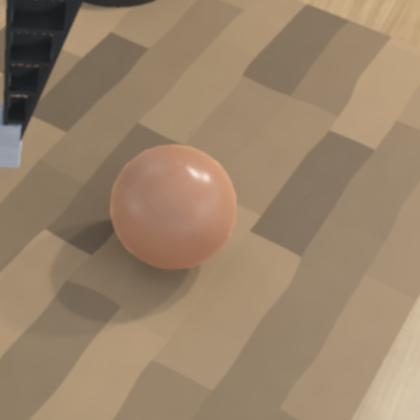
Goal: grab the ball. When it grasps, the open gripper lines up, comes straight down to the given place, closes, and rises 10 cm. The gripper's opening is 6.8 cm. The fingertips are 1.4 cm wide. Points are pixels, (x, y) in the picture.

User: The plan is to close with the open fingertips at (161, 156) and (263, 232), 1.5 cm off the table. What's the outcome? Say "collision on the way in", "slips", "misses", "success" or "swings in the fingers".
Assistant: slips
